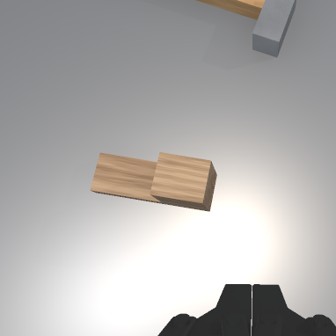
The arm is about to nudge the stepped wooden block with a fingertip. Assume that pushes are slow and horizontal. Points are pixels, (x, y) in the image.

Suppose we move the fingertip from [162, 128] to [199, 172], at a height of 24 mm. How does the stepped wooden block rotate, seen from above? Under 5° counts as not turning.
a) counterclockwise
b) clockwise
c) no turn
b
